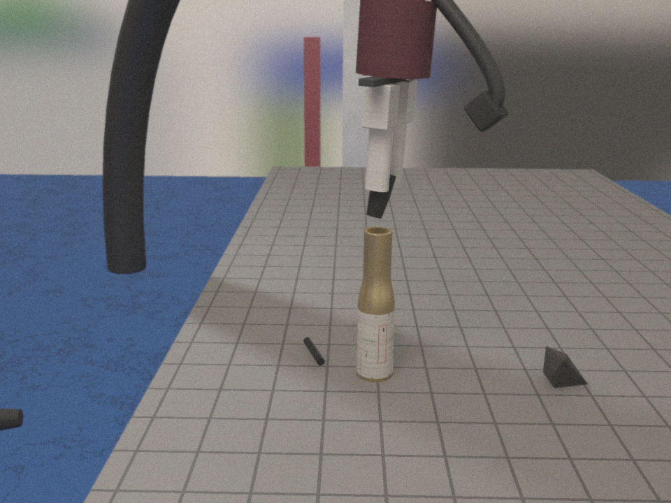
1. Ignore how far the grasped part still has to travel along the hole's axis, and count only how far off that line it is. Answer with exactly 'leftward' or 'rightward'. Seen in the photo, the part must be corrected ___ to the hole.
rightward
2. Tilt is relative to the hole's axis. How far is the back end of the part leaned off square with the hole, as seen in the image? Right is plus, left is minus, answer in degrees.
14°
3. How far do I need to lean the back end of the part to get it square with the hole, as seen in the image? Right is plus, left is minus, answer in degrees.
-14°
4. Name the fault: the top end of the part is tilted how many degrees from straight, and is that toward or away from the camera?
9 degrees away from the camera
